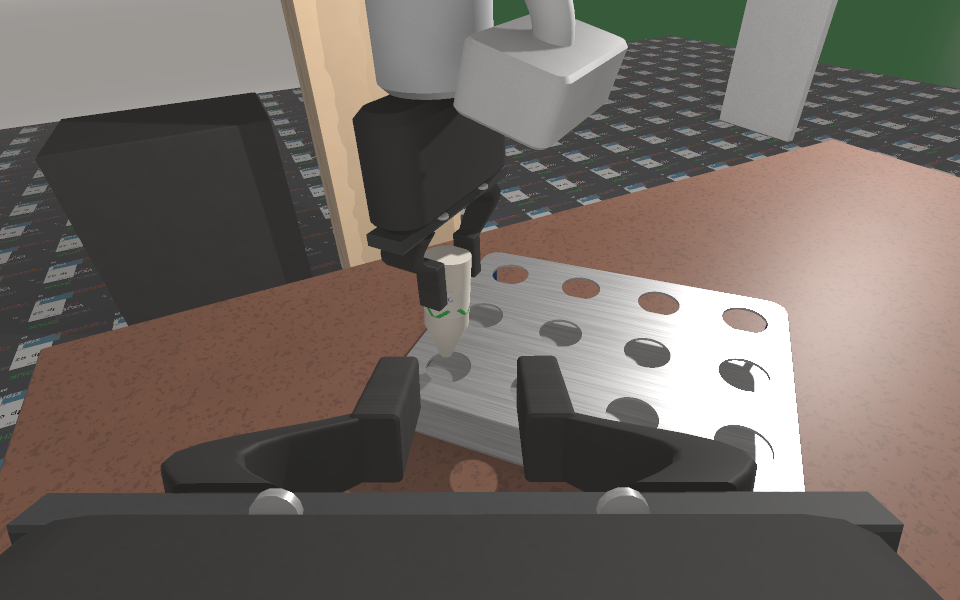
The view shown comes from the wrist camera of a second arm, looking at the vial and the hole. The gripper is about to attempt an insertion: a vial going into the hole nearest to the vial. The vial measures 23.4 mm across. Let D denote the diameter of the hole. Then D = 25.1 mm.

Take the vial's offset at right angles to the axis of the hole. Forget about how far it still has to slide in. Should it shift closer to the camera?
Yes

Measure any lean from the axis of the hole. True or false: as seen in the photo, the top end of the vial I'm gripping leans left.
False

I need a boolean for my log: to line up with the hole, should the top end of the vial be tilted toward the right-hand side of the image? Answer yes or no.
no

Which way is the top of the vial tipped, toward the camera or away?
away
